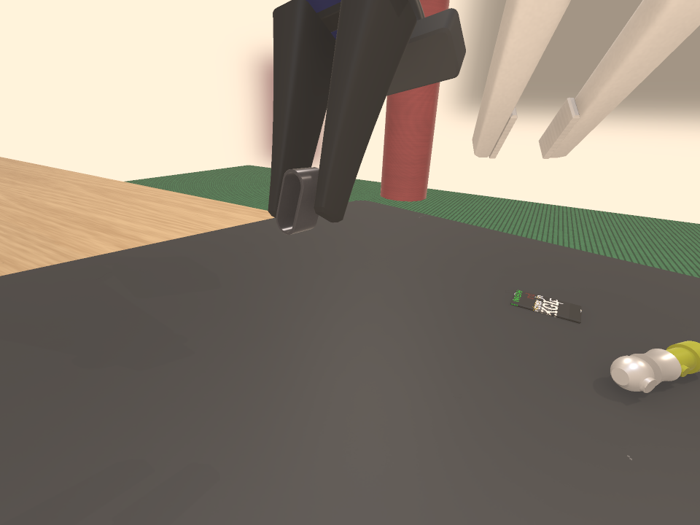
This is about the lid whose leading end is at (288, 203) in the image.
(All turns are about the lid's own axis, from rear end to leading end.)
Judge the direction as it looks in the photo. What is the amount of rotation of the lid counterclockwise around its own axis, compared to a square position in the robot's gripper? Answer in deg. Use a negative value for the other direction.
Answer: -30
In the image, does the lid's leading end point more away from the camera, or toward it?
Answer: toward
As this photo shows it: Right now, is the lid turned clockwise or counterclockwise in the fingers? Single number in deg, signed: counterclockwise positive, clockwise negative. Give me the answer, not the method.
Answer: -30
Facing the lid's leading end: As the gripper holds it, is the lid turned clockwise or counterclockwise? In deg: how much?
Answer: 30 deg clockwise
